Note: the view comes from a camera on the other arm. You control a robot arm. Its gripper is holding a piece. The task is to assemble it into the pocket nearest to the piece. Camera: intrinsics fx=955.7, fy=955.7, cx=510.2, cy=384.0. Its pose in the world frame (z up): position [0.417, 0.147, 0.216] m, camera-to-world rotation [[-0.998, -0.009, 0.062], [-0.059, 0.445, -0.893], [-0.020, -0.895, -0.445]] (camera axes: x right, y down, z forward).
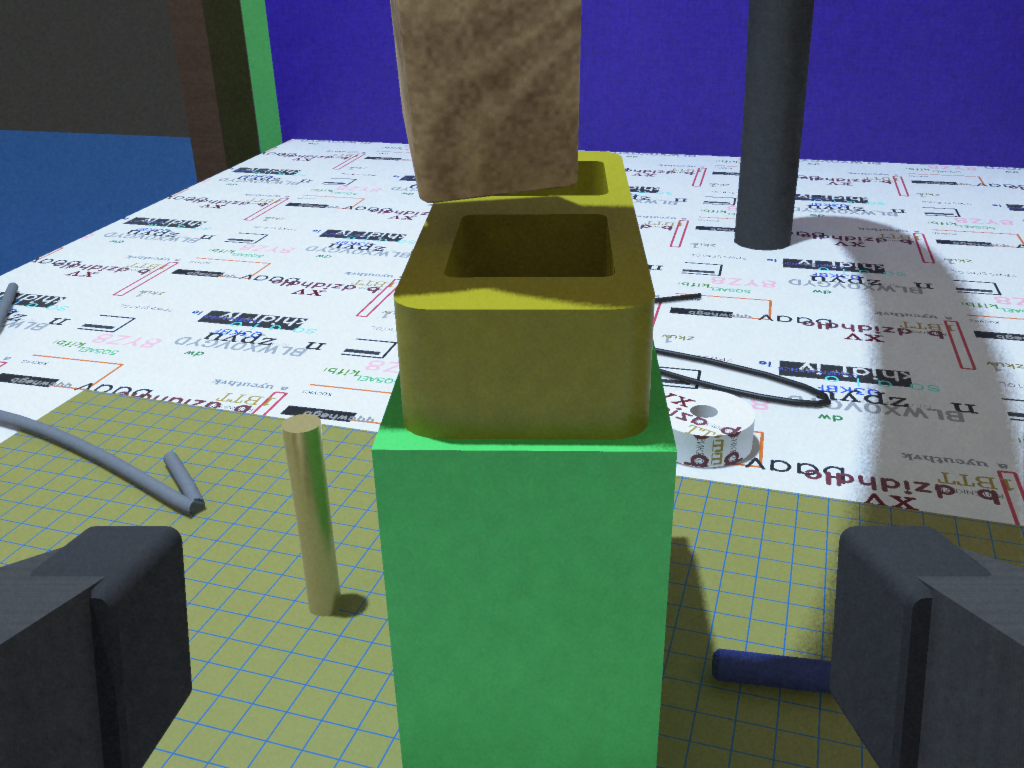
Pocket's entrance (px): (531, 242)
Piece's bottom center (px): (485, 147)
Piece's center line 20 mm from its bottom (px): (481, 63)
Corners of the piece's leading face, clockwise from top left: (406, 112), (537, 98), (574, 186), (424, 203)
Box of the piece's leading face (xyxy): [406, 98, 574, 203]
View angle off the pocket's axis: 72 degrees
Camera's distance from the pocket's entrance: 21.6 cm
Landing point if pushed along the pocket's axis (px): (487, 222)
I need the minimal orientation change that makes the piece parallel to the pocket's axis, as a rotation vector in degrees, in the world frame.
[17, 0, 0]
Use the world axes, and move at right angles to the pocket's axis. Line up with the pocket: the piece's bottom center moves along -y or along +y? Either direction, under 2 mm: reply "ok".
+y
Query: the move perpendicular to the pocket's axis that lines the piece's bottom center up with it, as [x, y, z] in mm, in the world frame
[-11.1, 15.6, 0.0]
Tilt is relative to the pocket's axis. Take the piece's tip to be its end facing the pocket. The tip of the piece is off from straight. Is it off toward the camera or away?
away
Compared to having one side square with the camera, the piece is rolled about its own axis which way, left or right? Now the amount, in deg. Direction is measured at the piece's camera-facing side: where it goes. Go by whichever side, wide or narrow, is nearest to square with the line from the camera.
Right, 7 degrees
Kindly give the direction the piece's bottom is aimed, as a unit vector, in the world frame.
[0.01, -0.29, -0.96]
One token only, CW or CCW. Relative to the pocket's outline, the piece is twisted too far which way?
CCW
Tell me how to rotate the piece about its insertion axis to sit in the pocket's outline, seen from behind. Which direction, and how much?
Clockwise, 12 degrees
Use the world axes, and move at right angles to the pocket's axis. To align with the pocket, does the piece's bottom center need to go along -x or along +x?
-x
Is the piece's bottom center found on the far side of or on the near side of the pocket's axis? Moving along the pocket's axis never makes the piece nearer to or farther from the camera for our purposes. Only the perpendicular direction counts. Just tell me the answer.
Far side
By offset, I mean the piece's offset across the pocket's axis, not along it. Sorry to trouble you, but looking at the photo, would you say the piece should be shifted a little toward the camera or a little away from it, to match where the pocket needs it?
toward
